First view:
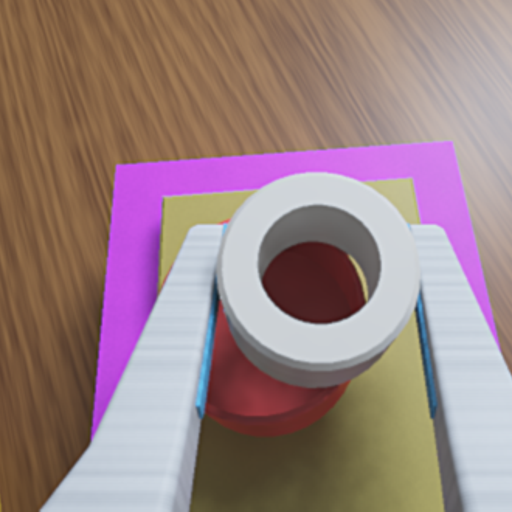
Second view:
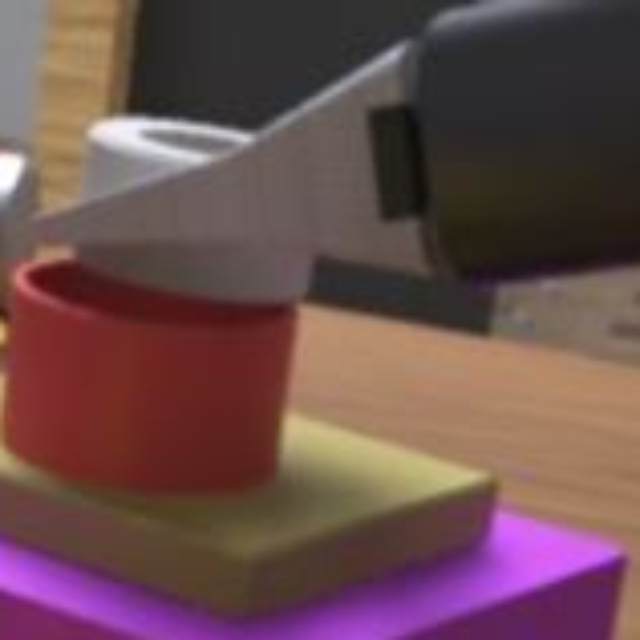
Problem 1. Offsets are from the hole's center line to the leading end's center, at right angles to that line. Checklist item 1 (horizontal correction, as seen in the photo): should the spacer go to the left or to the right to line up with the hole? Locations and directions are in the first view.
Left
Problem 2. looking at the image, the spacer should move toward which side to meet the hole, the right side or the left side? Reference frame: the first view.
the left side
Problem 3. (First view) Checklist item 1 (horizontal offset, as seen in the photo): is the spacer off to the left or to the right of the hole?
Right
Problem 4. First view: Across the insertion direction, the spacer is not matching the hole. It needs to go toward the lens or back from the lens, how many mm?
Toward the lens, 1 mm.
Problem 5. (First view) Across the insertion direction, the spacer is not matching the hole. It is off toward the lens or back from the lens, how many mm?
Back from the lens, 1 mm.
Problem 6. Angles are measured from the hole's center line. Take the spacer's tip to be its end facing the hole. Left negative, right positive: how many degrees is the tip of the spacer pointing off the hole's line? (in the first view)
-3°
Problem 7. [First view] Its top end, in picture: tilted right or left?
right
